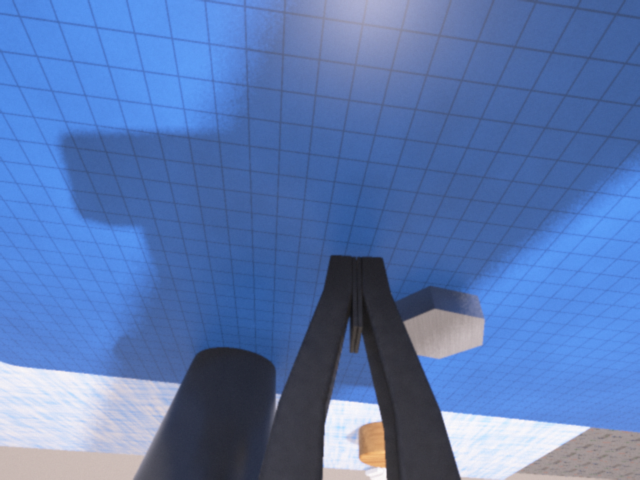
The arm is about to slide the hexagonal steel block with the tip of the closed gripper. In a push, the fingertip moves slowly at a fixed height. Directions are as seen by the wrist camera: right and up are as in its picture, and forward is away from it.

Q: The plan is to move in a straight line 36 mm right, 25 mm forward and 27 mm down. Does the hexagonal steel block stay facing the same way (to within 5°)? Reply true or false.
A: true

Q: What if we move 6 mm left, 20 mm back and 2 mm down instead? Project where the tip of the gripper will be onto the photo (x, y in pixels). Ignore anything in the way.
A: (344, 280)

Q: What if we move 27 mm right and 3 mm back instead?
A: (420, 271)

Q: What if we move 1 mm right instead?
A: (358, 270)

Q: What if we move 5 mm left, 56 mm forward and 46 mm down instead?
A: (336, 340)
